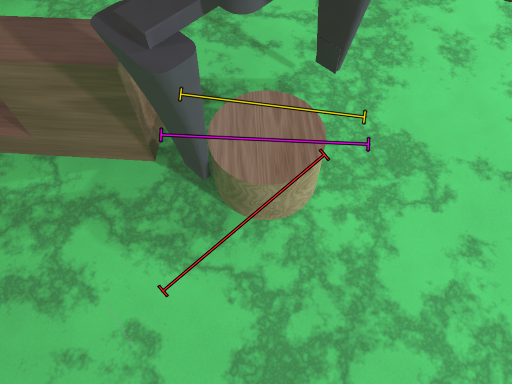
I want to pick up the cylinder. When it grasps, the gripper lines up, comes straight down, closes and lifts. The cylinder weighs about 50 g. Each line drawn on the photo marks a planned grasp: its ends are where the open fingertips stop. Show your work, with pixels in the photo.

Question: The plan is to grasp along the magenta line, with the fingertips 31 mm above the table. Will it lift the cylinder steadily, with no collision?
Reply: Open fingertips: [161, 134] and [368, 144]
Way in: clear.
The fingers overlap it by 4 mm from their tips.
Width at the pads: 54 mm
Once gripped, the pads press on it head-on.
Weight: about 50 g
Center of mass: [266, 155], 1 mm horizontally from the middle of where it's gripped
The pads can hold that.
Answer: Yes
